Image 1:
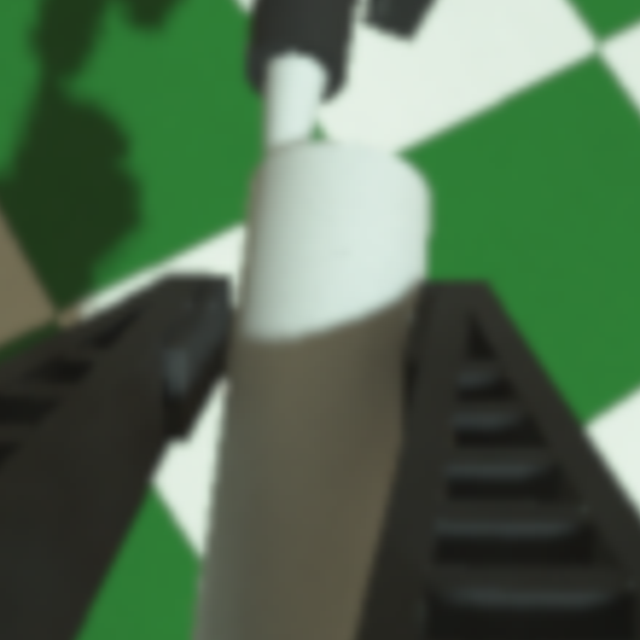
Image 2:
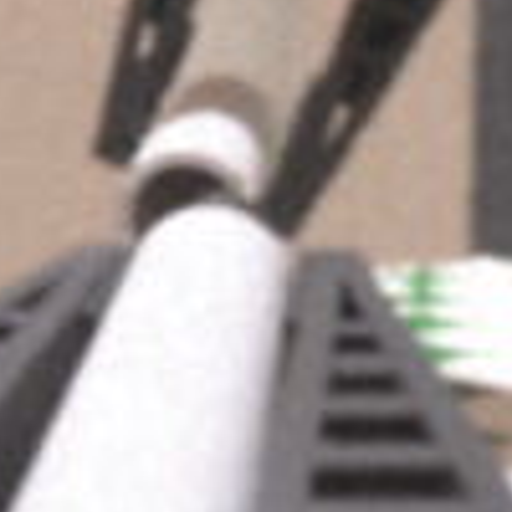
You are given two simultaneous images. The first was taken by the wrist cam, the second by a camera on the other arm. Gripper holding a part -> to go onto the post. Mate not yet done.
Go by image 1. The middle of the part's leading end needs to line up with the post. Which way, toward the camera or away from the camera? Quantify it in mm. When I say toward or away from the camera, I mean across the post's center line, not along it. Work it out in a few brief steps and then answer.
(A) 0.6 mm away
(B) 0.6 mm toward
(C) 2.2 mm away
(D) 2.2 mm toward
Image 1: leading end at [339, 192], post at [283, 168]
Image 2: leading end at [184, 216], post at [234, 209]
Let g be the gap along the axis, d the offset away from image 1's camera, and s the offset to the right in image 1
s ≈ 4.9 mm
In image 1 it looks 1.4 mm out along the axis: 0.81 g + 0.59 d - 0.01 s = 1.4
In image 2 it looks -2.3 mm out along the axis: 0.27 g - 0.96 d - 0.05 s = -2.3
Solving: g = 0.2 mm, d = 2.2 mm
Answer: D

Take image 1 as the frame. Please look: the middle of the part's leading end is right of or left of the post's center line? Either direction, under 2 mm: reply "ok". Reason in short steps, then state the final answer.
Leading end at [339, 192], post at [283, 168]
Gap along the axis ≈ 0.1 mm
Pushed straight on, it lands at [339, 191]
Its miss has a component of 58.7 px right
Scale that way ≈ 11.85 px/mm
Offset = 58.7 / 11.85 = 5.0 mm
Answer: Right

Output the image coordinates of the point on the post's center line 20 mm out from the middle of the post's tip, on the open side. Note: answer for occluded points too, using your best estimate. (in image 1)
[257, 374]

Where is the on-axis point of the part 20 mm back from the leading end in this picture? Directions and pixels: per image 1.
[320, 396]

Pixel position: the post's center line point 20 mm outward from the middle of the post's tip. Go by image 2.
[247, 165]

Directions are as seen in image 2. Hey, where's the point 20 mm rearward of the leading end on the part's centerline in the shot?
[203, 172]

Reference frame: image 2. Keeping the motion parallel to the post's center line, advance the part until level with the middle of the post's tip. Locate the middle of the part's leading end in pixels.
[184, 217]

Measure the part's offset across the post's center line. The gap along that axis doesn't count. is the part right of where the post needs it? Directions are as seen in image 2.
no

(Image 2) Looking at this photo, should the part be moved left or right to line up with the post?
It should be moved right.
